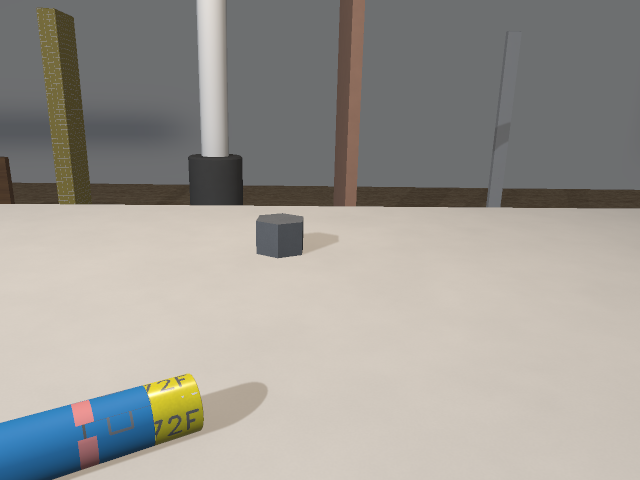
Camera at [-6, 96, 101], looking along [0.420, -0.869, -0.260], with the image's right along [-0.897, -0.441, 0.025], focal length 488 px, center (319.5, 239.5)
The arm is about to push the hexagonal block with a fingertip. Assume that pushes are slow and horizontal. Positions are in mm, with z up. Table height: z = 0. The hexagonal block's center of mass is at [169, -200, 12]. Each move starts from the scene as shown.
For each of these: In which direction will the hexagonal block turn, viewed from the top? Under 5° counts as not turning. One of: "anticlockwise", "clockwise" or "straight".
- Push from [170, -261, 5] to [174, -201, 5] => anticlockwise
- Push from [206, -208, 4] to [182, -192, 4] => anticlockwise
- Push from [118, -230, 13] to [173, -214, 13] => anticlockwise
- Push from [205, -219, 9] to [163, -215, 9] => clockwise
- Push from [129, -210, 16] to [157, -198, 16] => clockwise
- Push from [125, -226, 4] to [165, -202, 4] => straight
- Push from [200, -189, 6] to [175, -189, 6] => anticlockwise
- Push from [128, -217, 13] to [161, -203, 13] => straight
